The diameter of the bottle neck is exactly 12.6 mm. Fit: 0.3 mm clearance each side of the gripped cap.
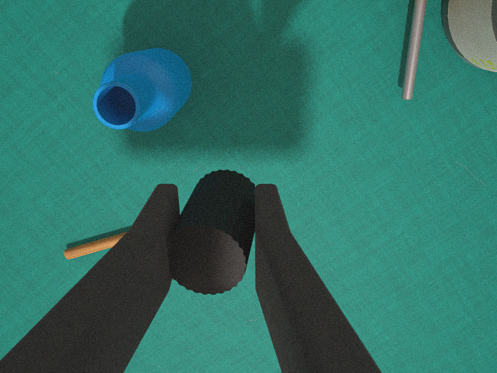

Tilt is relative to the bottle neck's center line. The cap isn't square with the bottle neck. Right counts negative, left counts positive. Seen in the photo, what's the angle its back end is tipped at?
7°

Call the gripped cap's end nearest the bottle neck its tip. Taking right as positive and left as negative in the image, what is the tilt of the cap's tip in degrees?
7°

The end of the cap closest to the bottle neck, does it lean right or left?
It leans right.

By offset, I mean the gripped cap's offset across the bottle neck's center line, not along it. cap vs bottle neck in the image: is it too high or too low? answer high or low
low

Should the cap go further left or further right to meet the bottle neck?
left

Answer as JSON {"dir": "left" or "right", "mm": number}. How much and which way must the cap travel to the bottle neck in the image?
{"dir": "left", "mm": 29.1}

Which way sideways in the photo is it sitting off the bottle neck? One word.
right

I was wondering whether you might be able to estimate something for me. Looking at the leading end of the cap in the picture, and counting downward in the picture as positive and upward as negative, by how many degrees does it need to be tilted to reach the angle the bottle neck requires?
+8°

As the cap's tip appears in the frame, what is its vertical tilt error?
Tip tilted up
